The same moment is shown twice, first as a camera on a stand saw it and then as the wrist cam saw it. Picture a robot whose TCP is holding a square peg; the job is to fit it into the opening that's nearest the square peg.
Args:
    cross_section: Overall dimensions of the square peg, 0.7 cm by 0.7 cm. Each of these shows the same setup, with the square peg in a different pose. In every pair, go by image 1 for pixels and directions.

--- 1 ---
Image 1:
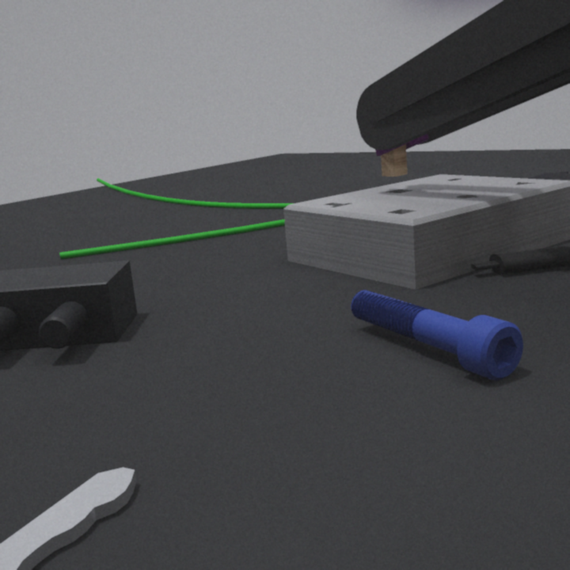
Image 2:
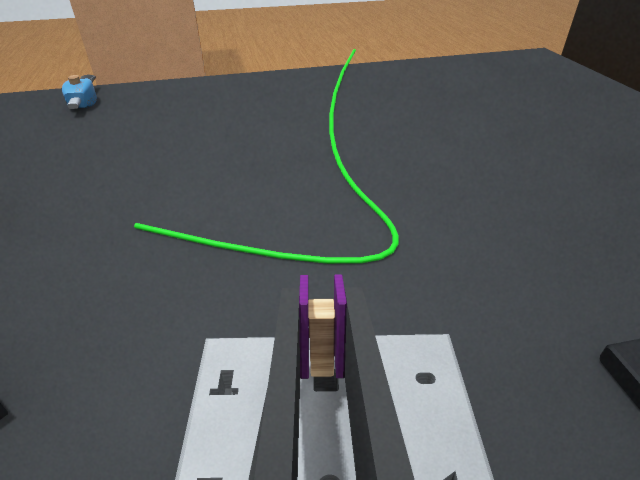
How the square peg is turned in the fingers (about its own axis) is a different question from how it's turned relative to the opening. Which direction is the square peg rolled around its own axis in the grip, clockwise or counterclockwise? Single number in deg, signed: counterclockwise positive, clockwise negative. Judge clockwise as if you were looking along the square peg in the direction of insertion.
0
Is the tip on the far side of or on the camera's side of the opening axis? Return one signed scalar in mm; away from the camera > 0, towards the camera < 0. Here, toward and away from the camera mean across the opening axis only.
-0.3
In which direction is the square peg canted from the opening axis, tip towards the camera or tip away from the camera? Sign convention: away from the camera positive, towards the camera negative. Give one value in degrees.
0
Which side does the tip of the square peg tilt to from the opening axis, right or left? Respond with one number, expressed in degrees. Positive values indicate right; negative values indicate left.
1
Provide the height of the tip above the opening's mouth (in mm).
6.3 mm

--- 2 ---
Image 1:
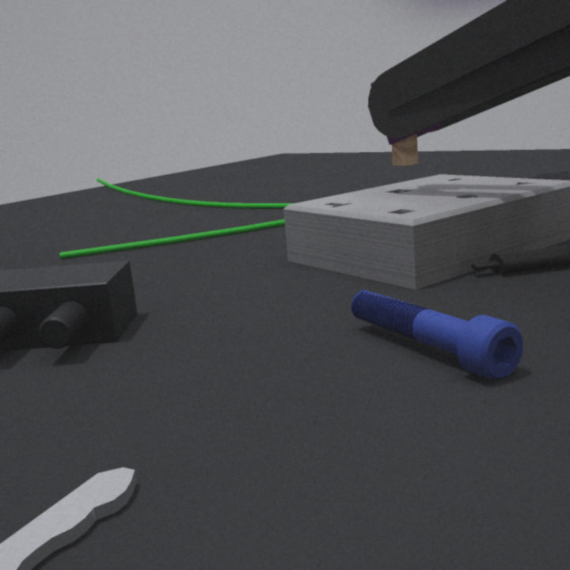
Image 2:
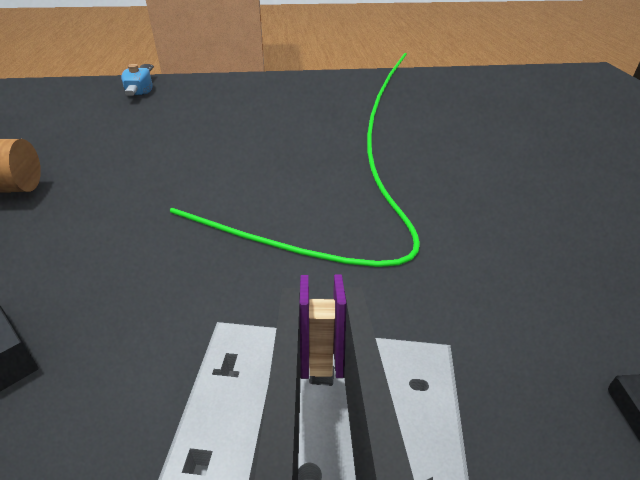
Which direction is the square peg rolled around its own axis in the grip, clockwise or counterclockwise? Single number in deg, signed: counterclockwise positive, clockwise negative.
-2
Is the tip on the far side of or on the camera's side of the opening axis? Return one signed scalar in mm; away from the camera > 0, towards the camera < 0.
-2.8
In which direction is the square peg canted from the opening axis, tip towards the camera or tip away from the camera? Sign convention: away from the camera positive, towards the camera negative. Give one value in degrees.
0
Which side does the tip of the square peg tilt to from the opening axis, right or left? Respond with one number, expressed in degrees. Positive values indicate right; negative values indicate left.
0
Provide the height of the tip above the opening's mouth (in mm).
10.4 mm

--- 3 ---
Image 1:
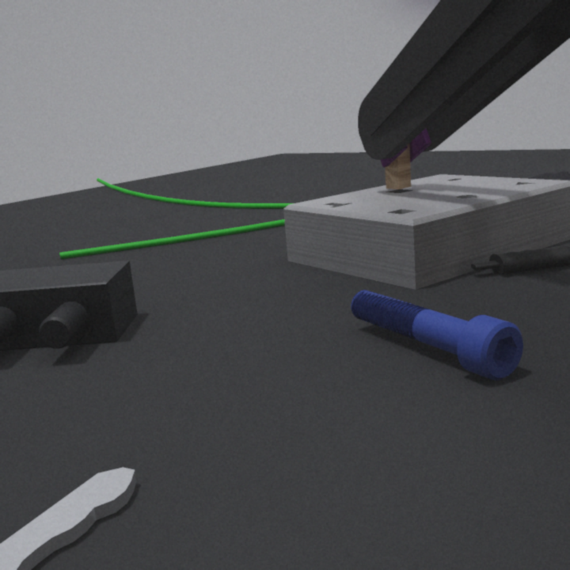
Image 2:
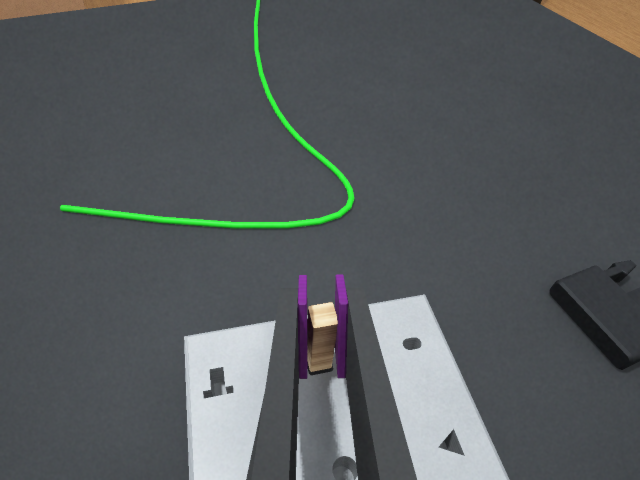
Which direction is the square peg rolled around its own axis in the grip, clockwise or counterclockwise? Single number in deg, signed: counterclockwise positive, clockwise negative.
12
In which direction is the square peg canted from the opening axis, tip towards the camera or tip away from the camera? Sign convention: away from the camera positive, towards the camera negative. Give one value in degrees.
0
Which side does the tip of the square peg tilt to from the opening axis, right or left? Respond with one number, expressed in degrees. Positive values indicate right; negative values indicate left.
0
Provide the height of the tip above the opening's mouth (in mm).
1.4 mm

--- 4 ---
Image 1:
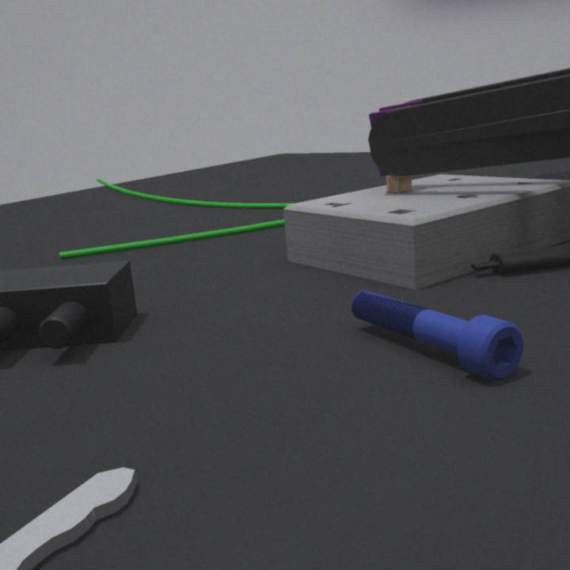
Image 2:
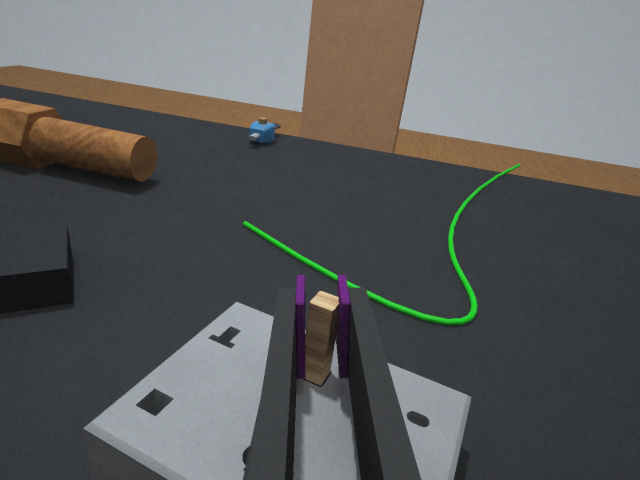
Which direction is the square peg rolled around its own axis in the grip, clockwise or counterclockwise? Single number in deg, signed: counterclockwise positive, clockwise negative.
-27
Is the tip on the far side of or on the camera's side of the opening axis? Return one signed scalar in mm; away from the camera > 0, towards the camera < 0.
0.0
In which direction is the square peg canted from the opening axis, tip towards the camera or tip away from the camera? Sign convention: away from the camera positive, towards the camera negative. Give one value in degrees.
0
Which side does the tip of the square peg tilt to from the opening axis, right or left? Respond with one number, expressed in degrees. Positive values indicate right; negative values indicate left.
0
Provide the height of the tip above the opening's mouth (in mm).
0.2 mm

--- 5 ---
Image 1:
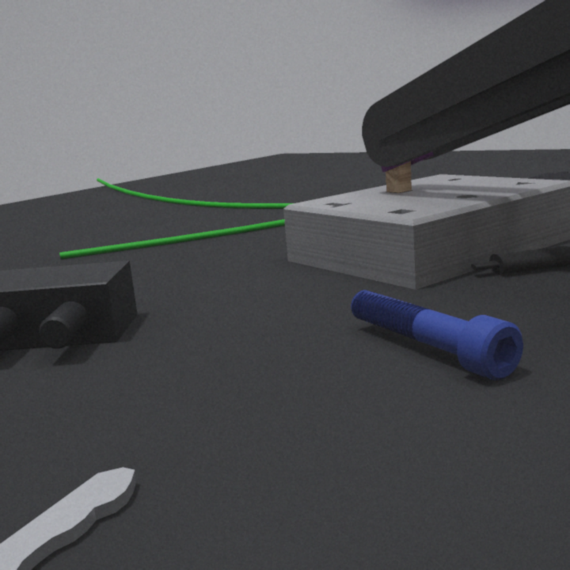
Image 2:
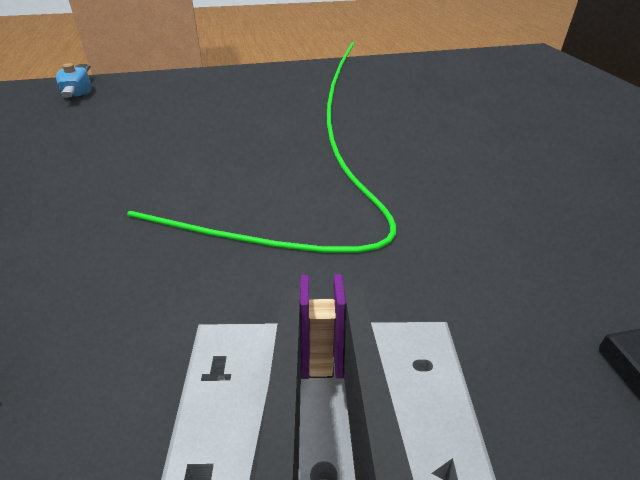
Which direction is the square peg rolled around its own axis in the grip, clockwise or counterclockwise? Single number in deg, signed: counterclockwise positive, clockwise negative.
0
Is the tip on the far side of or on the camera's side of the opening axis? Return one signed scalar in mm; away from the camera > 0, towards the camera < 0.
0.0
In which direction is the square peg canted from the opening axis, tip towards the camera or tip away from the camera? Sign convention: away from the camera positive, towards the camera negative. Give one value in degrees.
0
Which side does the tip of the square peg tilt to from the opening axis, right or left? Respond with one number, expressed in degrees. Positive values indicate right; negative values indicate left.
0
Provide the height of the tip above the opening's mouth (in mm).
0.2 mm
